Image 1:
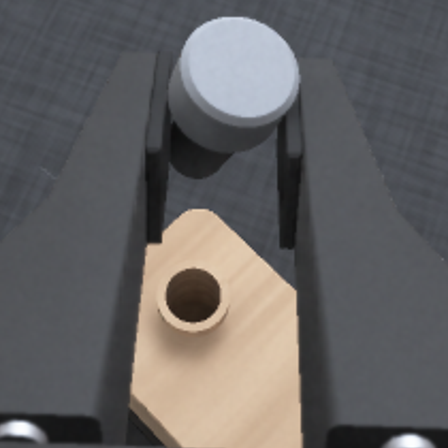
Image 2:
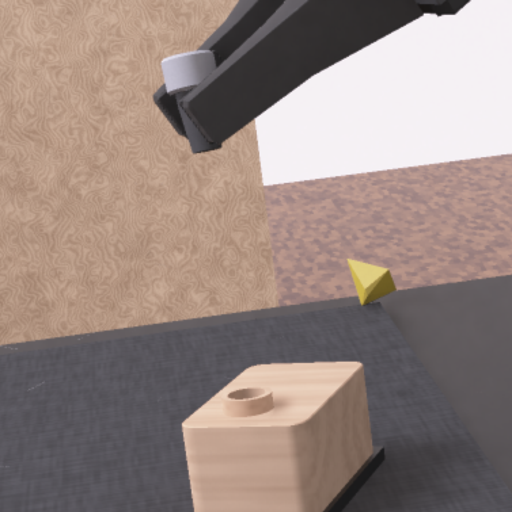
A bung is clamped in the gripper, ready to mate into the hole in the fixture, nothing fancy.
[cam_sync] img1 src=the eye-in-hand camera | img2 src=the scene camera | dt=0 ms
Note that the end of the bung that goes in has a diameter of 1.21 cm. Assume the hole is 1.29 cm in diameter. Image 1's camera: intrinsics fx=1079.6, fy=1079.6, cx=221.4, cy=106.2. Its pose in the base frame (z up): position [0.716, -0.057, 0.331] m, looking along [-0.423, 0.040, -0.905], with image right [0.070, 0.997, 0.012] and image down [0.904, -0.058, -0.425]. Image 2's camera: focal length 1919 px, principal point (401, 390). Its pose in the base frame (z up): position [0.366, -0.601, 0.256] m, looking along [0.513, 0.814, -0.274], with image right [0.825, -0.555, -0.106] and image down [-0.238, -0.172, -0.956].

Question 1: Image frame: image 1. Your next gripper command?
Swing the bung's back end 13 degrees left, pivoting on its tip. Move the bung 1.4 mm left and 1.6 mm toward the camera. Then guide it straight in.
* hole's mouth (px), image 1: (193, 295)
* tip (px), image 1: (195, 151)
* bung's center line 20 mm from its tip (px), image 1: (224, 100)
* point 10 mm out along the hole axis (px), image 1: (192, 283)
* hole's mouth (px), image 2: (246, 393)
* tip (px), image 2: (207, 150)
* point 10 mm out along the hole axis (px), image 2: (242, 364)
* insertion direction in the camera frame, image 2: [0.11, 0.96, 0.27]
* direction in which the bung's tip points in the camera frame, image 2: [0.21, 0.97, 0.08]
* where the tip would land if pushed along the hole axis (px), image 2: (240, 393)
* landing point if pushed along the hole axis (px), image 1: (199, 288)
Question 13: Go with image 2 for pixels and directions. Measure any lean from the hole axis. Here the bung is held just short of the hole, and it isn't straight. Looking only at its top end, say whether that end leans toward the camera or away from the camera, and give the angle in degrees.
Away from the camera, 12°
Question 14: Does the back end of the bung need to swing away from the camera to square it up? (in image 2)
No
